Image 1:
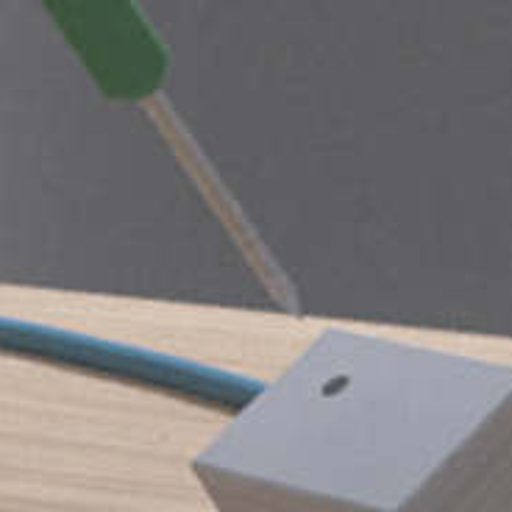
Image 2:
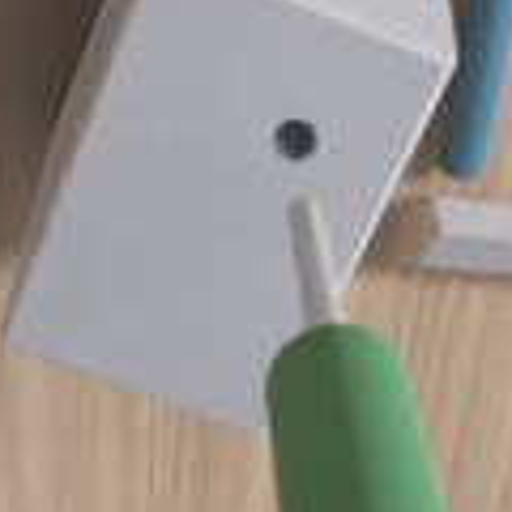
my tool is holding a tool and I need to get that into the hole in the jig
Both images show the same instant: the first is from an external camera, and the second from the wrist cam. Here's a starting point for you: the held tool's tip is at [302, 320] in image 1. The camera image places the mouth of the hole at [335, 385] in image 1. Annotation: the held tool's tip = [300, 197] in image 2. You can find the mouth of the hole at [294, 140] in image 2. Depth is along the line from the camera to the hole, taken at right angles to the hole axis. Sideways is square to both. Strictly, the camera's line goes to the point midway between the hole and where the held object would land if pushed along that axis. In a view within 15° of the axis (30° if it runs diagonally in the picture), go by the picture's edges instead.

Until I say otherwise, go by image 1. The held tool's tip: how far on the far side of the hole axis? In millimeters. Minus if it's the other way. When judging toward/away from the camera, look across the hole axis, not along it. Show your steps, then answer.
Image 1: tip at [302, 320], hole at [335, 385]
Image 2: tip at [300, 197], hole at [294, 140]
Let g be the gap along the axis, d the offset away from image 1's camera, and s the offset to the right in image 1
s ≈ 0.6 mm
In image 1 it looks 7.2 mm out along the axis: 0.87 g + 0.49 d = 7.2
In image 2 it looks 3.6 mm out along the axis: 0.4 g - 0.6 d + 0.69 s = 3.6
Solving: g = 8.2 mm, d = 0.2 mm
Answer: +0.2
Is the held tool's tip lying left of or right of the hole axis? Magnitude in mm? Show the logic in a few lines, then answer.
Tip at [302, 320], hole at [335, 385]
Gap along the axis ≈ 8.2 mm
Pushed straight in, it lands at [340, 382]
Its miss has a component of 5.8 px right
Scale that way ≈ 10.12 px/mm
Offset = 5.8 / 10.12 = 0.6 mm
Answer: Right, 0.6 mm
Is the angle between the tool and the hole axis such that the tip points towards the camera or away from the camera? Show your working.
If it were straight, the tool would be seen about 61° from end-on
It's seen about 69° from end-on
Its back end leans 69 - 61 = 8° away from the camera, so its tip points towards the camera
Answer: Towards
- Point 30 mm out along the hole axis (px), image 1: [192, 151]
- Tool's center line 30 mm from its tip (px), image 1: [137, 76]
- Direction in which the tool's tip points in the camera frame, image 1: [0.46, 0.76, 0.46]
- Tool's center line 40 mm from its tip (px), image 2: [351, 473]
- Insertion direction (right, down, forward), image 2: [0.04, -0.56, 0.83]
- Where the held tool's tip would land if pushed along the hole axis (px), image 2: [301, 145]
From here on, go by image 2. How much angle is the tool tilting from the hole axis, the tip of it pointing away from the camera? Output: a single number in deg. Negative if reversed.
+7
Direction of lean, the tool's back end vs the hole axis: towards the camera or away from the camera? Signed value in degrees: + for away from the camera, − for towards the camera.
-7
